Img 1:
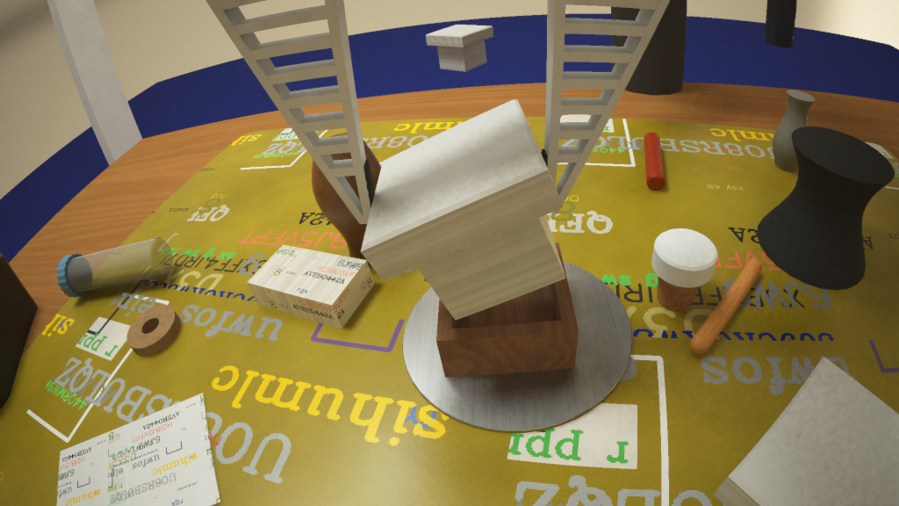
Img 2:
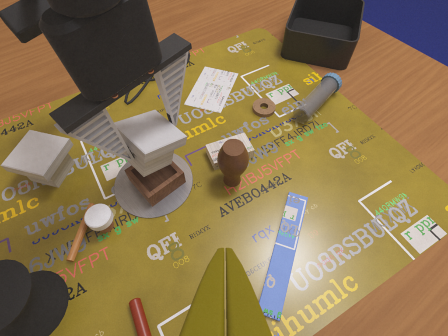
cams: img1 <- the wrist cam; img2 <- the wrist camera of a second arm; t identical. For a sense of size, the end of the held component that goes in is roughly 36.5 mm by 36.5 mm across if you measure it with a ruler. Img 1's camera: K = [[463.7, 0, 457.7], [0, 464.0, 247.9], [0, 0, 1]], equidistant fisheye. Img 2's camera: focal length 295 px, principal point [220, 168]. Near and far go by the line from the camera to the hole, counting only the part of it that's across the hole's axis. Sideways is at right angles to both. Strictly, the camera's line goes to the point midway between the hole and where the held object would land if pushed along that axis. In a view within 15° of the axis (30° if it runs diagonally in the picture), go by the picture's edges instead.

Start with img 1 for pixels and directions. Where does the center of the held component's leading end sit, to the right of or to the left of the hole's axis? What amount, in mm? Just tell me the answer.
1 mm right
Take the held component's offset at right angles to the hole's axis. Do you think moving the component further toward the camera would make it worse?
Yes
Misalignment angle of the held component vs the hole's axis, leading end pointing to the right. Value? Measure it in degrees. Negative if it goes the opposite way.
+19.4
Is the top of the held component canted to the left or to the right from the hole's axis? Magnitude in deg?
19.4° left
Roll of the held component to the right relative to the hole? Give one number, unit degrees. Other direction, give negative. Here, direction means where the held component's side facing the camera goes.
+3.1
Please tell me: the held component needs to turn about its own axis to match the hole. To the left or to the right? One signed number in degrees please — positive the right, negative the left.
-3.1
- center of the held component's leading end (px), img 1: [503, 262]
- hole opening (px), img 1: [503, 287]
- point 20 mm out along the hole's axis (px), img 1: [500, 243]
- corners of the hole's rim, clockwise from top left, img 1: [454, 259], [547, 251], [561, 320], [451, 328]
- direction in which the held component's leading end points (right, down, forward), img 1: [0.45, 0.71, 0.54]
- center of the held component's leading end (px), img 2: [147, 159]
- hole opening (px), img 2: [154, 171]
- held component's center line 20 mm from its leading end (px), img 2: [148, 145]
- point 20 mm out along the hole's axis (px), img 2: [150, 160]
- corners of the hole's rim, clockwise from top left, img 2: [130, 170], [157, 152], [177, 172], [149, 192]
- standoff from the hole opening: 17 mm
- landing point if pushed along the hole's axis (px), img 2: [150, 168]
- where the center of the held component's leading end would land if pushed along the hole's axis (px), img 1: [506, 298]
